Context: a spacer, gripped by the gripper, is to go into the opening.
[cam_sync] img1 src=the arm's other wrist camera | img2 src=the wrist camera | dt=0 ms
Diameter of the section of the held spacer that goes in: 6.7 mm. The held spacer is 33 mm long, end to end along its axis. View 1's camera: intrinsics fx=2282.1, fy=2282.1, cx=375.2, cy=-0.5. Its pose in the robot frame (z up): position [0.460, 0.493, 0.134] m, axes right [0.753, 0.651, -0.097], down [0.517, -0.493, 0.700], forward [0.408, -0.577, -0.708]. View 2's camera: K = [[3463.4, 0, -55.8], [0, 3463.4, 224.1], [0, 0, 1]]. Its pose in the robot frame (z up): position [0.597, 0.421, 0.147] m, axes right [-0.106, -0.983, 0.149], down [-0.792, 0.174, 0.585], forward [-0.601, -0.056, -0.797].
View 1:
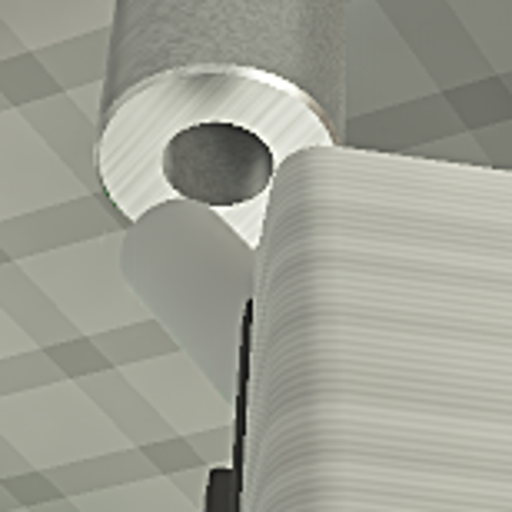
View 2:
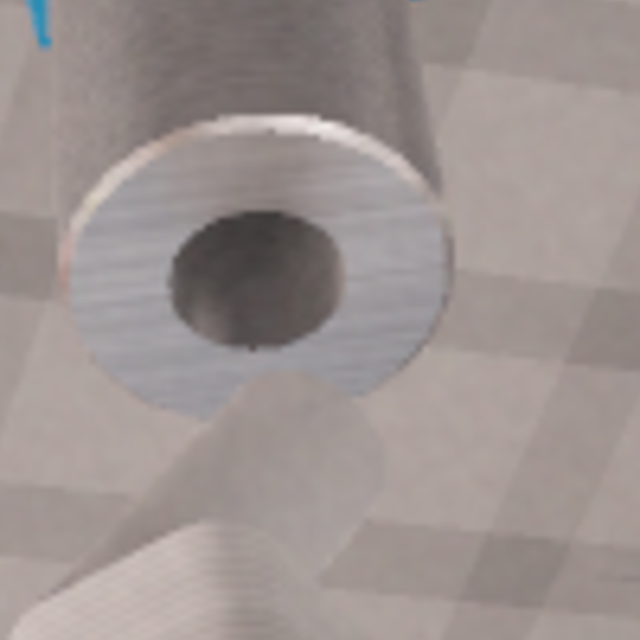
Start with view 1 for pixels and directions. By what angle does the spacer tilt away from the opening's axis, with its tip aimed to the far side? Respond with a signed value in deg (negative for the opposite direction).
22
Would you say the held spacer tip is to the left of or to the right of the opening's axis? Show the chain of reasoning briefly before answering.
Tip at [174, 251], opening at [217, 164]
Gap along the axis ≈ 7.8 mm
Pushed straight in, it lands at [183, 161]
Its miss has a component of 34.7 px left
Scale that way ≈ 16.48 px/mm
Offset = 34.7 / 16.48 = 2.1 mm
Final answer: Left
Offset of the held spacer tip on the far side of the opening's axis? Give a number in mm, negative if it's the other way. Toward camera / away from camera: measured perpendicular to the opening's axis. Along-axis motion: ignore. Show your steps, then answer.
View 1: tip at [174, 251], opening at [217, 164]
View 2: tip at [306, 448], opening at [257, 281]
Let g be the gap along the axis, d the offset away from view 1's camera, and s the offset to the right in view 1
s ≈ -2.1 mm
In view 1 it looks 5.2 mm out along the axis: 0.67 g + 0.74 d + 0.01 s = 5.2
In view 2 it looks 6.3 mm out along the axis: 0.63 g - 0.42 d - 0.66 s = 6.3
Solving: g = 7.8 mm, d = 0.0 mm
Final answer: 0.0
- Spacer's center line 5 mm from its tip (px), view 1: [205, 285]
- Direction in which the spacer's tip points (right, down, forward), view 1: [-0.43, -0.28, 0.86]
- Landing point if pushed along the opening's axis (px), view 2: [290, 314]
